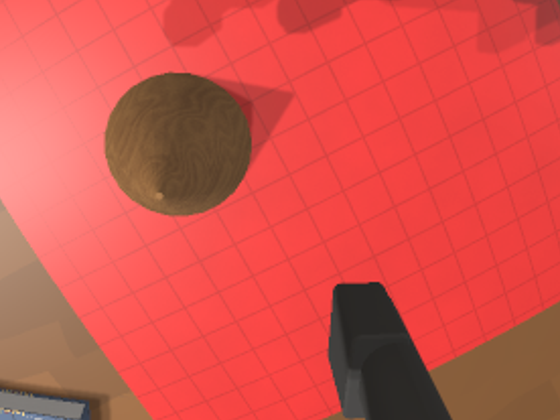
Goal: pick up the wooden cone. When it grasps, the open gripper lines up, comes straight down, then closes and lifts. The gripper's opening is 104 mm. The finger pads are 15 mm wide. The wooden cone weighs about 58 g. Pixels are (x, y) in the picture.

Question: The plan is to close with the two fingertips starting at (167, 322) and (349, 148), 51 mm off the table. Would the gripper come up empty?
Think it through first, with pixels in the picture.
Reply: Way in: clear.
Between the pads: nothing. They close 24 mm to the side of it.
Answer: Yes.
